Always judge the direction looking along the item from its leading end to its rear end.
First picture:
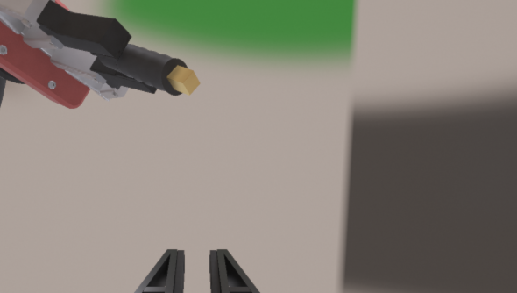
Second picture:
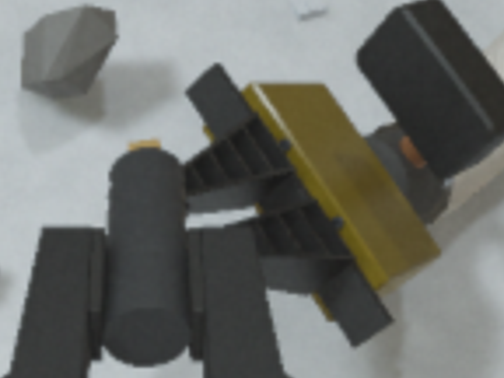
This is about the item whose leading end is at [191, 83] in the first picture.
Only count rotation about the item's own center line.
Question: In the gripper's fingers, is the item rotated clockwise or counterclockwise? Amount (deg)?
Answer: clockwise, 10°
